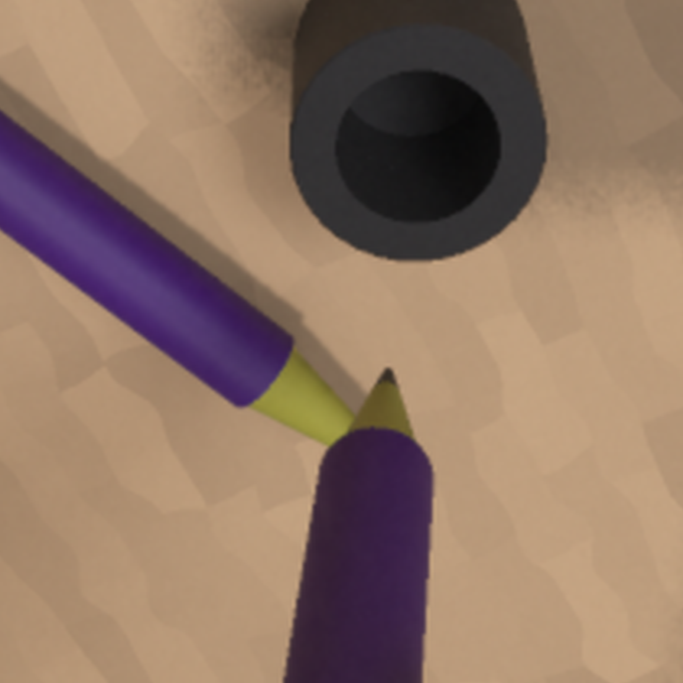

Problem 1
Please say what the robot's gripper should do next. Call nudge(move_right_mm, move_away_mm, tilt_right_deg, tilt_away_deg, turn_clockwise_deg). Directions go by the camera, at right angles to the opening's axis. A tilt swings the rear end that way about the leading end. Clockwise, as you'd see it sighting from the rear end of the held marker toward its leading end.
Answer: nudge(5.4, -27.9, 4, 6, 0)
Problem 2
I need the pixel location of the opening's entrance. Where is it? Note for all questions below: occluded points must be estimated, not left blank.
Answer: (418, 148)
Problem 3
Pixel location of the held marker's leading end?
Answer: (388, 372)
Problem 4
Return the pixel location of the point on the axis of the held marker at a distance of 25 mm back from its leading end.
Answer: (378, 460)
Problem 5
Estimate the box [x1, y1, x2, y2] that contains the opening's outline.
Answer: [335, 70, 501, 223]
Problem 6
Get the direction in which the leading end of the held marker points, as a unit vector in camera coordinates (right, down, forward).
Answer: [0.10, -0.46, 0.89]
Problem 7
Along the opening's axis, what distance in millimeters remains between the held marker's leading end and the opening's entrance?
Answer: 7.7 mm
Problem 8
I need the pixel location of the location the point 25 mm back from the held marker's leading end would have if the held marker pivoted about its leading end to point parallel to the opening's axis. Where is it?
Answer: (392, 477)
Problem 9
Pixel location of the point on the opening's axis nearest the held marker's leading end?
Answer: (420, 174)
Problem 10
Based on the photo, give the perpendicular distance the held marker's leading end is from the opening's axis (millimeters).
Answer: 28.4
